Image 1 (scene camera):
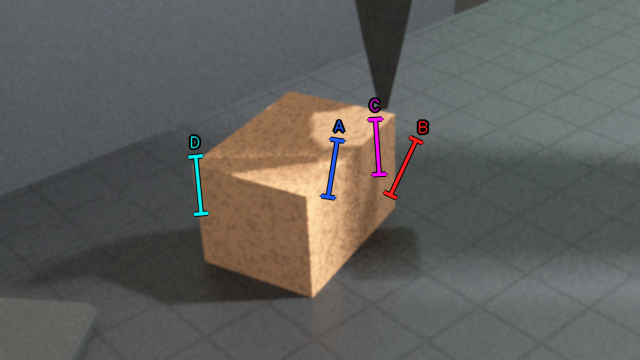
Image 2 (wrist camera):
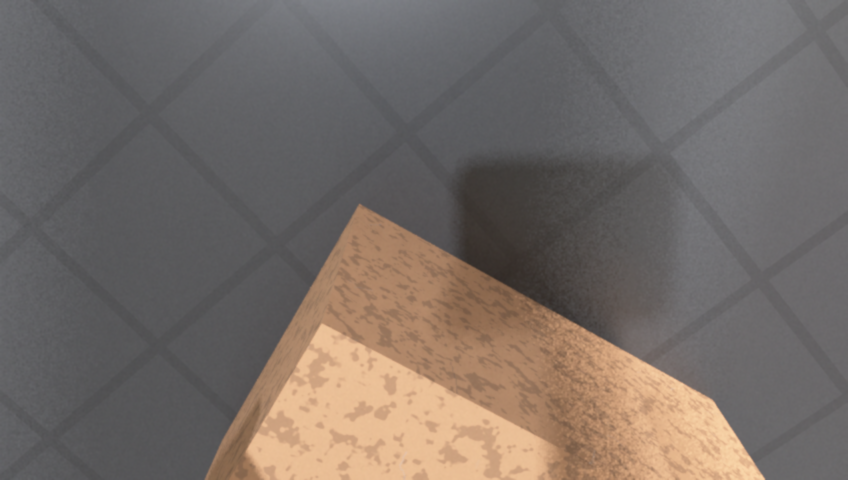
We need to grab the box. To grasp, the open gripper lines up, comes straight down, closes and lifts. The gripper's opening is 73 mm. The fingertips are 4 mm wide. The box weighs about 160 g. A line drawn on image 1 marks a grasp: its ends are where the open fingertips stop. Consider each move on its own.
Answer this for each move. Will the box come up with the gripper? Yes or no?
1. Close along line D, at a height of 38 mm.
No
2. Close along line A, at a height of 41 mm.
No
